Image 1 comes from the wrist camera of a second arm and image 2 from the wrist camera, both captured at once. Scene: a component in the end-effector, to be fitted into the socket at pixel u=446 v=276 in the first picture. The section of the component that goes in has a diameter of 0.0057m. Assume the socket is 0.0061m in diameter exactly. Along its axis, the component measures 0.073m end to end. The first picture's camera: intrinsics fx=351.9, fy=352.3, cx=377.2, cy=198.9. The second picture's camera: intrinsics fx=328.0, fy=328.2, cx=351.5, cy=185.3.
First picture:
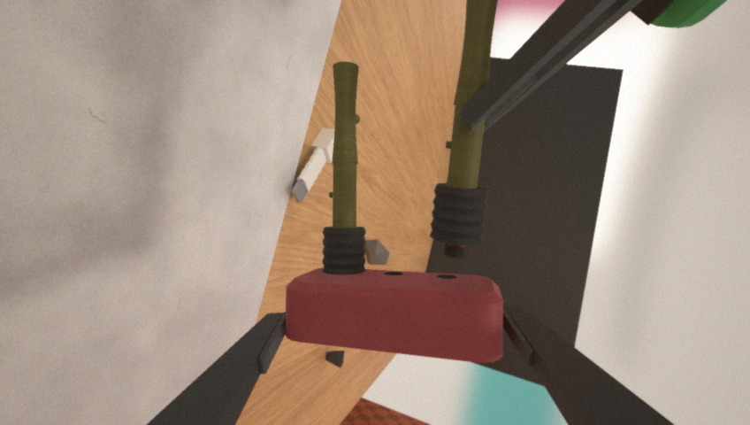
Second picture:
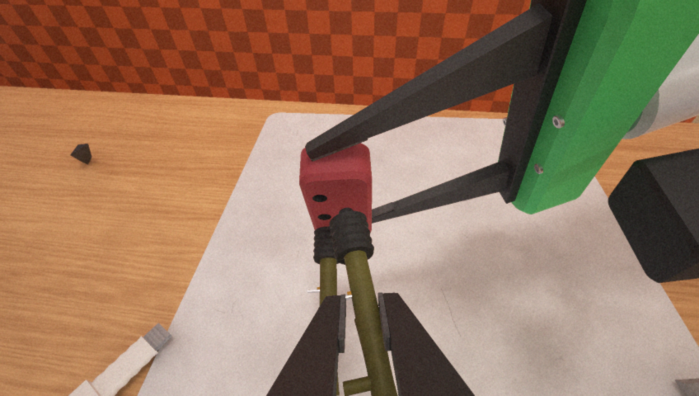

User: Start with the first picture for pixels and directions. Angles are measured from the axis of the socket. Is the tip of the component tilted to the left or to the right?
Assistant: The tip is tilted to the left.
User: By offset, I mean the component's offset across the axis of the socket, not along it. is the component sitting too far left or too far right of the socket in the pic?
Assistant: too far right
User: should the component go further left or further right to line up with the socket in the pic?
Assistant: further left
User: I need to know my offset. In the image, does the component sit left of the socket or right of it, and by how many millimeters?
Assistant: Right of it, 2.1 mm
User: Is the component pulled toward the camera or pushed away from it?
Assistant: pulled
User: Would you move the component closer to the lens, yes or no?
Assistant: No
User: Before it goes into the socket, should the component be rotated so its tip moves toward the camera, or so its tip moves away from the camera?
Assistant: It should be rotated so its tip moves toward the camera.
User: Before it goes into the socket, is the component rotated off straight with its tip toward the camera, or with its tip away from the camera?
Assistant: It's rotated with its tip away from the camera.
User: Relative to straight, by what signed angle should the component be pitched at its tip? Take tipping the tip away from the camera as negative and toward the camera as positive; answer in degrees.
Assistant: +9°
